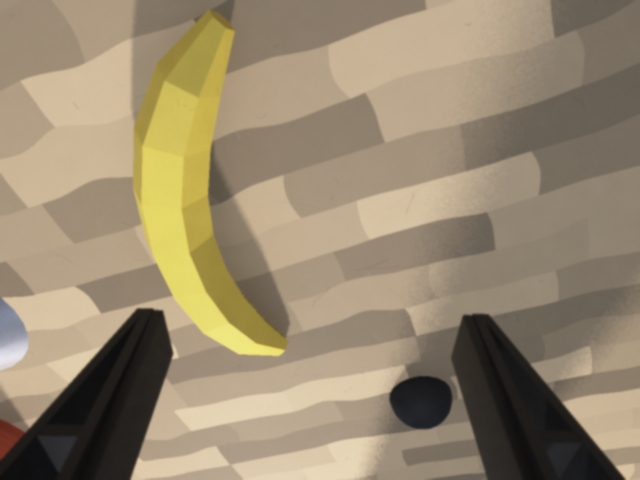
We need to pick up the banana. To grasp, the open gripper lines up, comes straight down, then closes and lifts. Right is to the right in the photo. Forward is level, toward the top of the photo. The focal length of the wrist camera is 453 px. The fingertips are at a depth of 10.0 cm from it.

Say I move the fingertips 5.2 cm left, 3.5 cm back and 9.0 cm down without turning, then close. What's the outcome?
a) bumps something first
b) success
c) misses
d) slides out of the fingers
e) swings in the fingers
b

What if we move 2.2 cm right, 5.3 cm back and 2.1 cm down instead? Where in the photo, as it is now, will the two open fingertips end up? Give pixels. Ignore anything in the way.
[286, 399] and [479, 402]

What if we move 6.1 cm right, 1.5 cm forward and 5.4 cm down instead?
[413, 164] and [622, 168]
